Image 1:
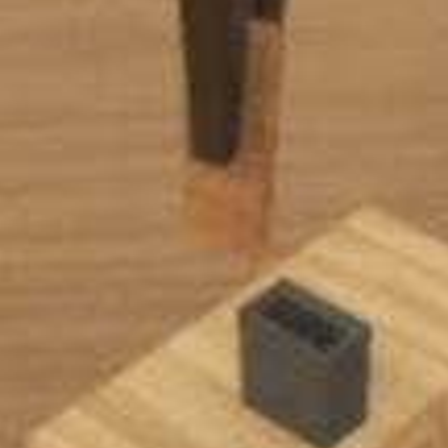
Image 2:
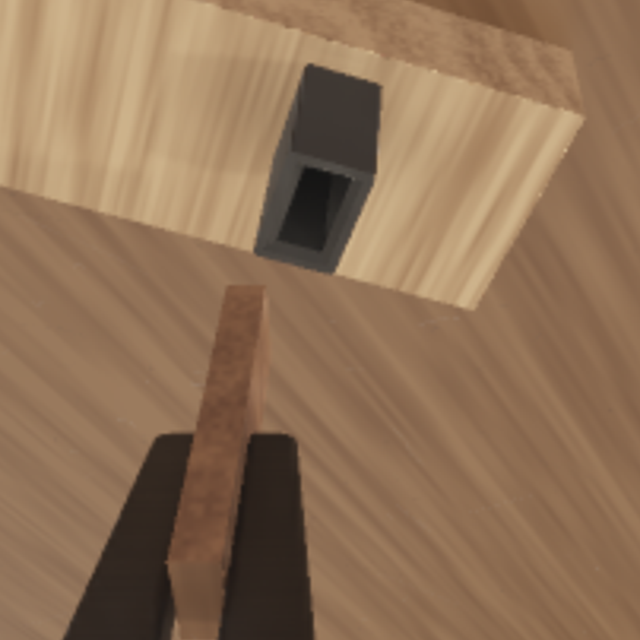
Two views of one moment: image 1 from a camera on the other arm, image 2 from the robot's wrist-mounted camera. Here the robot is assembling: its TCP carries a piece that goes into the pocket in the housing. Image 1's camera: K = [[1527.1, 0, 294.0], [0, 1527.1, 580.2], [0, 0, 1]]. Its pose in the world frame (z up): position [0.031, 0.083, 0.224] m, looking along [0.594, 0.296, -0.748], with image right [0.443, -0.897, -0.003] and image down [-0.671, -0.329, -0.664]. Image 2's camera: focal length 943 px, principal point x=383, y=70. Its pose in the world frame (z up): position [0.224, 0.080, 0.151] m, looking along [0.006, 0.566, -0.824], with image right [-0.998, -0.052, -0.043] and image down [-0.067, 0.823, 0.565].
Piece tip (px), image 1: x=225, y=245
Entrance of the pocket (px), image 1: x=304, y=317
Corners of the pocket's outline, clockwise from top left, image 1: x=257, y=308, x=284, y=289, x=351, y=326, x=324, y=346
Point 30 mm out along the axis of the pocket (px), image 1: x=304, y=178
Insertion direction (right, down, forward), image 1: [0.00, 0.66, 0.75]
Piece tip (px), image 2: x=249, y=321
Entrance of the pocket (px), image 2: x=312, y=216
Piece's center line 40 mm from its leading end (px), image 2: x=210, y=544
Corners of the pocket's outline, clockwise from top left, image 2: x=303, y=171, x=351, y=184, x=320, y=258, x=275, y=246
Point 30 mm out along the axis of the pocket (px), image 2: x=287, y=378
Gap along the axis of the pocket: 3.0 mm
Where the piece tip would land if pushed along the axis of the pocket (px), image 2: x=252, y=307
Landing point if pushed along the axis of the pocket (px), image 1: x=226, y=257

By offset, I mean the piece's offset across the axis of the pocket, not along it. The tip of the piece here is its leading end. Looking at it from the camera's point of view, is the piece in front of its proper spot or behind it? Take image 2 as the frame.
behind

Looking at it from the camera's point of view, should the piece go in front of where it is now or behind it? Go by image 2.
front

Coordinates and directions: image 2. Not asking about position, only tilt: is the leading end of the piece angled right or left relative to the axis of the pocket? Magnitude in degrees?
Left, 1°

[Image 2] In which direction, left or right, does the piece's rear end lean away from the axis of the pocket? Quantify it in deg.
Right, 1°

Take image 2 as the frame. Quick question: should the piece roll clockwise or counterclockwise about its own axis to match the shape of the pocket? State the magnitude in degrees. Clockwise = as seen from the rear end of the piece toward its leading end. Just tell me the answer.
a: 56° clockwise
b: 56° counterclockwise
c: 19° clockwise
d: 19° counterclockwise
c

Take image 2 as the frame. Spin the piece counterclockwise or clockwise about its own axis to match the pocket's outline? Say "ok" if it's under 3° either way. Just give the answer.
Clockwise

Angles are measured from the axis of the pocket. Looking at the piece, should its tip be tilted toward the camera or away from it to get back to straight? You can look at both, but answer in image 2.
toward

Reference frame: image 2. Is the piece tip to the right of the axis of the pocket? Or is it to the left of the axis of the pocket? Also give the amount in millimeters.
Left, 6.9 mm
